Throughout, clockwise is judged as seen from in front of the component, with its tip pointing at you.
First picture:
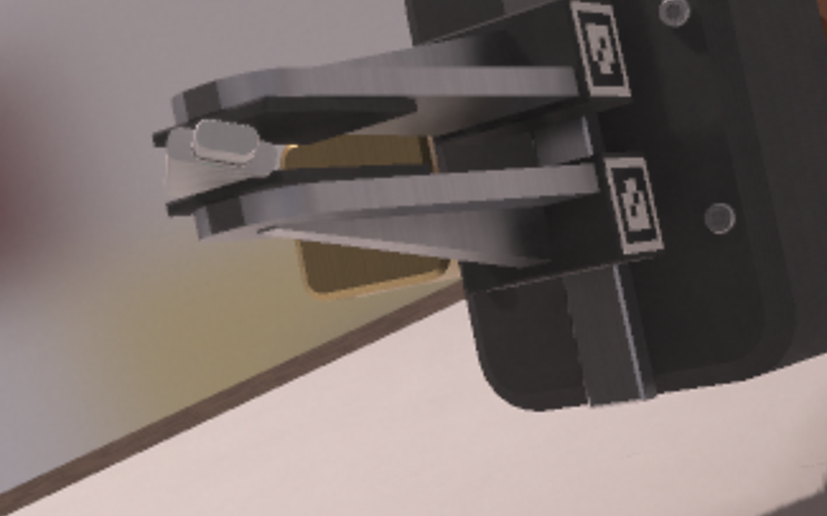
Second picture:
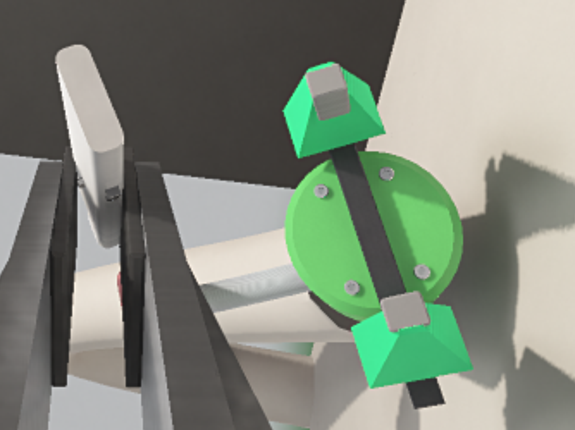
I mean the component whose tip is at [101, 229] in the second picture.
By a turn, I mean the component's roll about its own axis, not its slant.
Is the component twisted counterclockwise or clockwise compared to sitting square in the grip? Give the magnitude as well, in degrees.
clockwise, 21°
